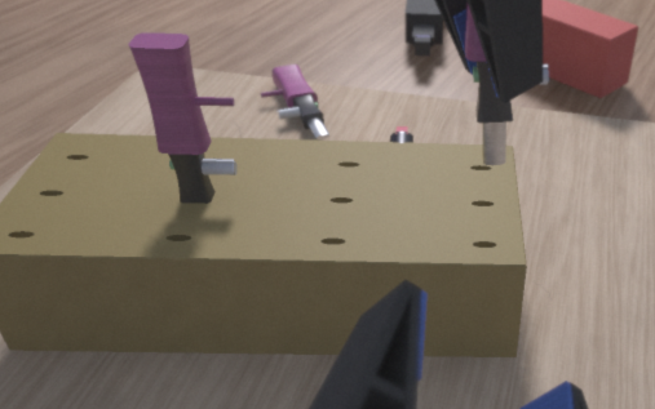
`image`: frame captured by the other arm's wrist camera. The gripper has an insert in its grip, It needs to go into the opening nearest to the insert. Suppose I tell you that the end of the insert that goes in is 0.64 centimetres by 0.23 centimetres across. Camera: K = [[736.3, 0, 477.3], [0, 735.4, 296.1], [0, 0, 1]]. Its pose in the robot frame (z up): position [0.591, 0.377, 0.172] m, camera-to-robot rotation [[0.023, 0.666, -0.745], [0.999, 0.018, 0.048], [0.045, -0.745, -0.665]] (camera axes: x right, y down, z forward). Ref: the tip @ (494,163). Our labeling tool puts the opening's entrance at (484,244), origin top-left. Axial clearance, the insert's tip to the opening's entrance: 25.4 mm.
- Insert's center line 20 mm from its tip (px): (494,99)
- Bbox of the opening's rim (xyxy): [472, 241, 496, 247]
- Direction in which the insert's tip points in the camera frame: [0.02, 0.69, 0.72]
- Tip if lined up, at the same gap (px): (489,170)
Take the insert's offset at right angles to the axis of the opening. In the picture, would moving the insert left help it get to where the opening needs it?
Yes
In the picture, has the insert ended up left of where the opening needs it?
No
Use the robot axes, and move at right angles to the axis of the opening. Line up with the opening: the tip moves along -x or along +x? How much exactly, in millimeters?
+x, 4.1 mm
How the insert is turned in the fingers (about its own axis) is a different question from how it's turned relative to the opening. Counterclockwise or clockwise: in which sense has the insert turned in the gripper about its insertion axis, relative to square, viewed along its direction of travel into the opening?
Clockwise
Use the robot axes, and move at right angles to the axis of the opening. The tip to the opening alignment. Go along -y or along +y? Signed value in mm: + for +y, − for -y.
-1.5
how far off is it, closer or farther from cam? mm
farther, 4.2 mm
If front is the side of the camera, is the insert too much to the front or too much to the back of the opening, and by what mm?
Too much to the back, 4.2 mm.
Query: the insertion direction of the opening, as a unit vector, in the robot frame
[0.00, 0.00, -1.00]
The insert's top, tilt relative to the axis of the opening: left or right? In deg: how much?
Left, 3°
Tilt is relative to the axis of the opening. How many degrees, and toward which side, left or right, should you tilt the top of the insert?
3 degrees, right
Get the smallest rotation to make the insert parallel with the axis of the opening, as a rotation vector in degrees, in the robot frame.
[-4, -4, 0]
